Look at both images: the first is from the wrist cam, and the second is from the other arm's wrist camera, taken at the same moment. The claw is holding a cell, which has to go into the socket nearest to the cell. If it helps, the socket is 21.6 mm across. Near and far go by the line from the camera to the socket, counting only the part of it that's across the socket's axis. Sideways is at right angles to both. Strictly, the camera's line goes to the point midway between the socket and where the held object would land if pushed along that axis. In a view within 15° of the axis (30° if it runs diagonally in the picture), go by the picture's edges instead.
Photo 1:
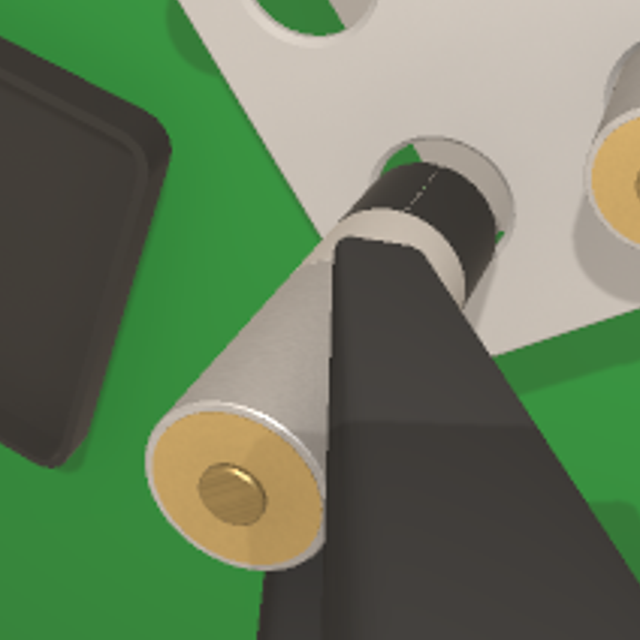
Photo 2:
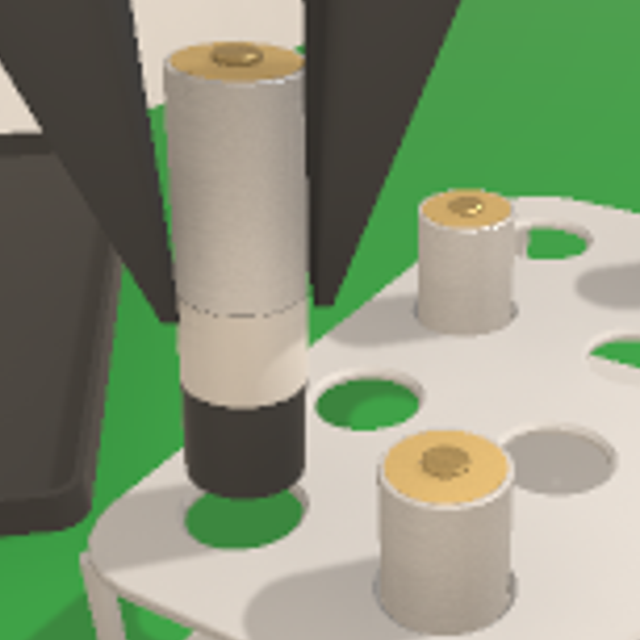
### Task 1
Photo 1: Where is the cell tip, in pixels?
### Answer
(428, 228)

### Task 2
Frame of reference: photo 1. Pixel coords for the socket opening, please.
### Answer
(440, 206)

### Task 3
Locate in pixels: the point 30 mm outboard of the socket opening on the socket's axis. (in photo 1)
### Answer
(379, 305)

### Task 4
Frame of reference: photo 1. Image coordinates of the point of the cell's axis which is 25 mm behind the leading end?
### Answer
(374, 301)

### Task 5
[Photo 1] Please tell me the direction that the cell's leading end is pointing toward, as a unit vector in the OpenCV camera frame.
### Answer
[0.33, -0.35, 0.88]

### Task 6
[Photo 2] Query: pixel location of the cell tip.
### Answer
(245, 466)

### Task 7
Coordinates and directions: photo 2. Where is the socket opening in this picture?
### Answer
(243, 507)

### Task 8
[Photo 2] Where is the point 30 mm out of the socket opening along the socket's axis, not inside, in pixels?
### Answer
(225, 364)

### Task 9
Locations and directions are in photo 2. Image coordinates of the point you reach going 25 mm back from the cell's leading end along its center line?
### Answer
(243, 340)

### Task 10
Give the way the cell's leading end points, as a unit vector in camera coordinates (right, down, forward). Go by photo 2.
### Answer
[-0.04, 0.82, 0.57]

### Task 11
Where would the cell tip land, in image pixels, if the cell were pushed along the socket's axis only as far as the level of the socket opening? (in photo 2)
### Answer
(250, 507)

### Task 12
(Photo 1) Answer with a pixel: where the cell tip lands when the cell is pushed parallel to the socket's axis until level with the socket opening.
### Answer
(445, 200)

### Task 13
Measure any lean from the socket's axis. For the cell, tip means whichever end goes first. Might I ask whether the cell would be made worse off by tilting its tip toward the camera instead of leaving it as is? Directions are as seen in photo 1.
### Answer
No

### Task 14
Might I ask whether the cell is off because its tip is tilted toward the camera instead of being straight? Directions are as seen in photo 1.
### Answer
No

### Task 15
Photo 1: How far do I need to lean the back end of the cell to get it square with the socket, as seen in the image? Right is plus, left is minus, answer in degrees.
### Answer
2°

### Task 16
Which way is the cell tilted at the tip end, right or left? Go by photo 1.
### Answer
Right

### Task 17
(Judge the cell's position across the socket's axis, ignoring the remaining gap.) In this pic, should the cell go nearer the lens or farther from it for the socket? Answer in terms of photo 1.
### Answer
Farther

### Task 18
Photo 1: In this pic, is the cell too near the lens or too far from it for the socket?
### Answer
Too near

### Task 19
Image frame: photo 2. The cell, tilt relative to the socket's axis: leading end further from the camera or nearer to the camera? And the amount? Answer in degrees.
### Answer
2° nearer

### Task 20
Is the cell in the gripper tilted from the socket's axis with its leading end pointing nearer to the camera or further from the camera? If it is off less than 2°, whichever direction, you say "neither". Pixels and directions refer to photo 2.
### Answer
neither
